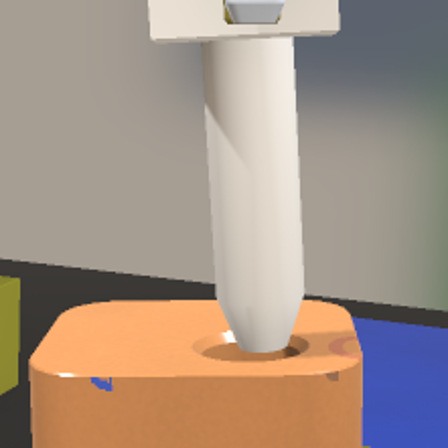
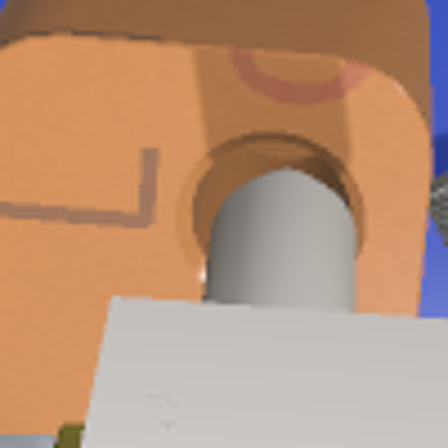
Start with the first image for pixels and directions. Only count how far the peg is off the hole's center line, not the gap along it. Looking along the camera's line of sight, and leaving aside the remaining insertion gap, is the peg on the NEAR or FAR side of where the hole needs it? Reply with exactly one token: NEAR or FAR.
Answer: NEAR
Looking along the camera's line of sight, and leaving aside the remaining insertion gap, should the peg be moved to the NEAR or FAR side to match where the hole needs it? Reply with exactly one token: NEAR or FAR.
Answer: FAR
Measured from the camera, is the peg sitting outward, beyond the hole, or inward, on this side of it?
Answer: Inward
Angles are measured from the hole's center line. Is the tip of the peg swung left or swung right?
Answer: It's swung right.
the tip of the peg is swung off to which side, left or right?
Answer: right
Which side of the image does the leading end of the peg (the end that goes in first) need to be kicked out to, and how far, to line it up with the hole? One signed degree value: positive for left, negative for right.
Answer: 3°
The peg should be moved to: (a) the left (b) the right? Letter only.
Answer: a
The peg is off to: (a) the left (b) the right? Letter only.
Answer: b
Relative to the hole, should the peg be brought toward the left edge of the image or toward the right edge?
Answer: It should be brought toward the left edge.
